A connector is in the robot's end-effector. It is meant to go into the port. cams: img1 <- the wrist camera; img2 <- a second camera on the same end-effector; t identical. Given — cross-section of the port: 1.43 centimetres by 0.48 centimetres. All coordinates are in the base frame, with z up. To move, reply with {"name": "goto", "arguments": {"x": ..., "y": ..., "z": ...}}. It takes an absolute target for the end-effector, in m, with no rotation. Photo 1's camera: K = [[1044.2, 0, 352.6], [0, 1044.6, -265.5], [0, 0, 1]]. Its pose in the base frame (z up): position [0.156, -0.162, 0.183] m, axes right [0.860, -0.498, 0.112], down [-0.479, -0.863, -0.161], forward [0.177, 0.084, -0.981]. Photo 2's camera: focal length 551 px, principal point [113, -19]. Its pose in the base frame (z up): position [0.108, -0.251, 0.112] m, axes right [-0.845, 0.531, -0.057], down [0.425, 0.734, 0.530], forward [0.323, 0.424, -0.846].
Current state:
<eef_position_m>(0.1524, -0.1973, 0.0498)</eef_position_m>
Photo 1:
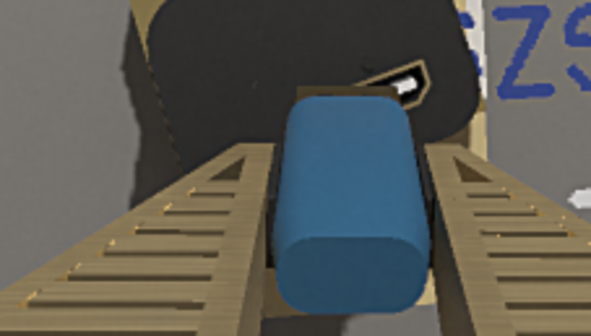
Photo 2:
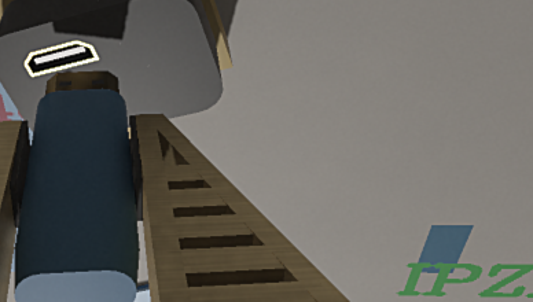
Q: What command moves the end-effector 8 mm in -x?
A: {"name": "goto", "arguments": {"x": 0.1444, "y": -0.1973, "z": 0.0498}}
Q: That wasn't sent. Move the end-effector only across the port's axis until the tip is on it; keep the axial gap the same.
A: {"name": "goto", "arguments": {"x": 0.1569, "y": -0.2006, "z": 0.0498}}
